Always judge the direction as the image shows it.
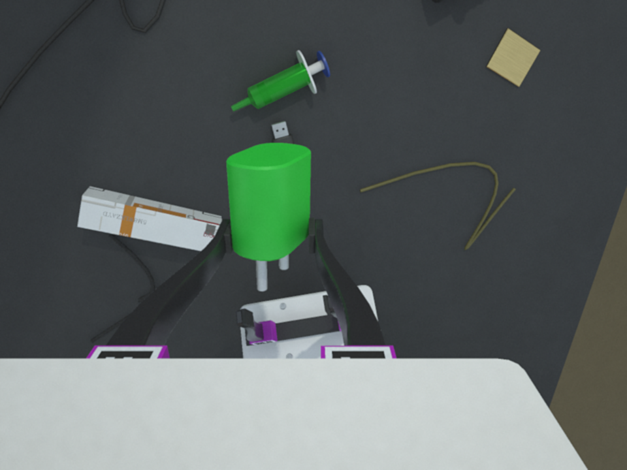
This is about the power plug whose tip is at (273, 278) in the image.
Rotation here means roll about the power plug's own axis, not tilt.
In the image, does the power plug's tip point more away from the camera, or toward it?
away
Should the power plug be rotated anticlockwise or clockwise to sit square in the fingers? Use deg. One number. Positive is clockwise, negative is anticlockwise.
-25
